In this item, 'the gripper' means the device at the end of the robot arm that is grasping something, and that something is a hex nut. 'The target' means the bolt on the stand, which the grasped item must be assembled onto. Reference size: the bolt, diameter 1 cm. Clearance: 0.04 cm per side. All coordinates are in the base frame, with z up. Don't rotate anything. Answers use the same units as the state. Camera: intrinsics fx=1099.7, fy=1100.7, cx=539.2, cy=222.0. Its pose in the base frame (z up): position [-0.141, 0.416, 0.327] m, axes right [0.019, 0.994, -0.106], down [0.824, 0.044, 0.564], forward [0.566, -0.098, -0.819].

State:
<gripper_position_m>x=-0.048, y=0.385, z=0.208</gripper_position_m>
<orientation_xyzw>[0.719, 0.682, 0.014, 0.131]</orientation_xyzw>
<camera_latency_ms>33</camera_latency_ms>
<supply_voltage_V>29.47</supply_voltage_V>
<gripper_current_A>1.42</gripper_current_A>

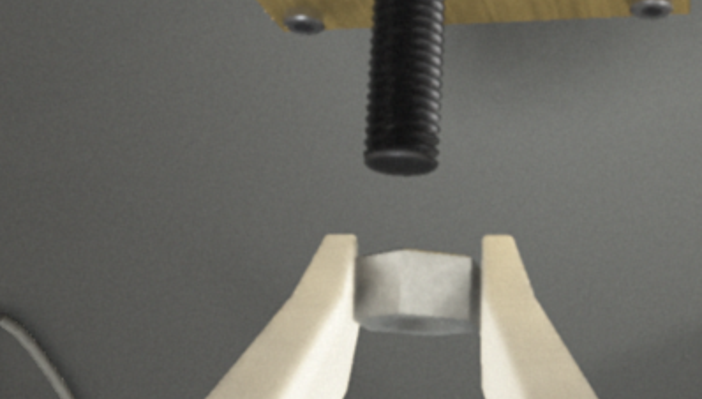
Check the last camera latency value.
33 ms
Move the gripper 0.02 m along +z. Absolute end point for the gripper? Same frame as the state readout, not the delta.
x=-0.048, y=0.385, z=0.228
